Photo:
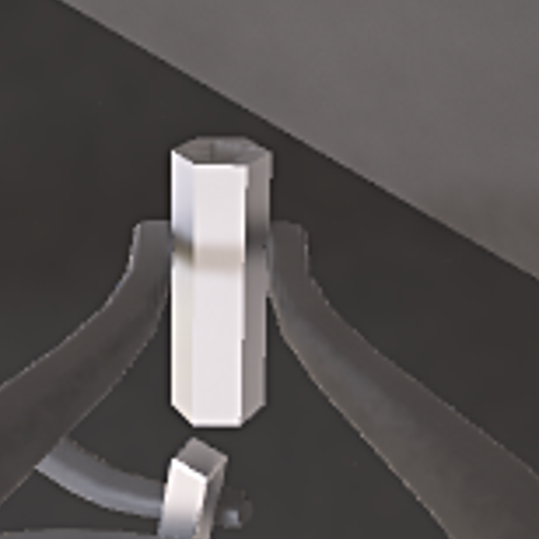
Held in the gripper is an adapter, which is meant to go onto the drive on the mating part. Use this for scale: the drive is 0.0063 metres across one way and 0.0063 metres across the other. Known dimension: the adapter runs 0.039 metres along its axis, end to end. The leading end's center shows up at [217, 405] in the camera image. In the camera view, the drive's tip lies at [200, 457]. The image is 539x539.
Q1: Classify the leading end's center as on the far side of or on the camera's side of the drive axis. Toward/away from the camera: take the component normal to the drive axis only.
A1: far side
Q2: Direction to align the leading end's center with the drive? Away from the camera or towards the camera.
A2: towards
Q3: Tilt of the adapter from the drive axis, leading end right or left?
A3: right
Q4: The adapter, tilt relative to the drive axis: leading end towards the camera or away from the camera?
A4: towards
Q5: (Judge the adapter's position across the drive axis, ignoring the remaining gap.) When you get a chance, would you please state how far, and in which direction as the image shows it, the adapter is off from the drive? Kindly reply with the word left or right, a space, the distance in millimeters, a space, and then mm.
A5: right 0.8 mm
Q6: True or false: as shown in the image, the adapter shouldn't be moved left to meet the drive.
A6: False
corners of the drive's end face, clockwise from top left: [194, 437], [224, 455], [205, 478], [174, 459]
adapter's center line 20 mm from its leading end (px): [219, 278]
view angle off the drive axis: 40.9°
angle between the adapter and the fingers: 90.0°
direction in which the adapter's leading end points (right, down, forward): [-0.01, 0.95, 0.32]
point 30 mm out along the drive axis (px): [231, 308]
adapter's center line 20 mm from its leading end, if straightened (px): [238, 304]
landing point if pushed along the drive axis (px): [209, 440]
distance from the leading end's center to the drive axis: 3.6 mm
